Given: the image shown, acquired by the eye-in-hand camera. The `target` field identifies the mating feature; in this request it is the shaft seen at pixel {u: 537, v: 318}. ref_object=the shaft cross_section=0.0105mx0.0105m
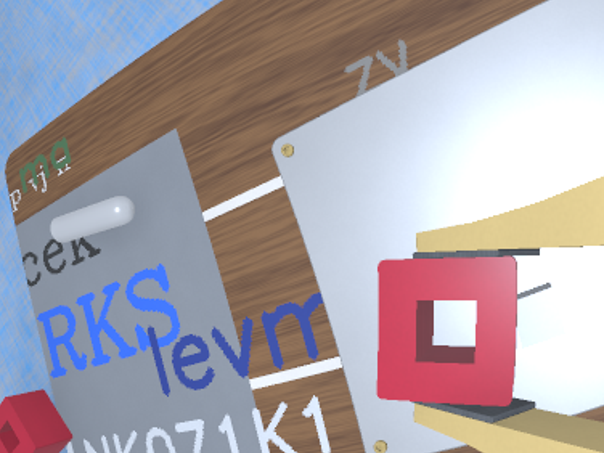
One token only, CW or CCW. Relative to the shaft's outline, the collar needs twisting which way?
CCW
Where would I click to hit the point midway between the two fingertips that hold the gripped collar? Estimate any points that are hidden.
(436, 325)
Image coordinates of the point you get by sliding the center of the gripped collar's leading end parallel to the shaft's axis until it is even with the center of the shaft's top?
(461, 317)
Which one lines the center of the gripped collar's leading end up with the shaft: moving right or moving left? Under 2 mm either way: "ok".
right
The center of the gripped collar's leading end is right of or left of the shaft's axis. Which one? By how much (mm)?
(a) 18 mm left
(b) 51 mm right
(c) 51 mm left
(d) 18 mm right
a
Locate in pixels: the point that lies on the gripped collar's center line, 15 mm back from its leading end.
(449, 327)
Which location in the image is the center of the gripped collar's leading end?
(458, 319)
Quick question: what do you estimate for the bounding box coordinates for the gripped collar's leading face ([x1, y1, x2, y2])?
[399, 255, 516, 382]
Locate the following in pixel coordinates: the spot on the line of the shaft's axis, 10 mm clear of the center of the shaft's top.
(537, 323)
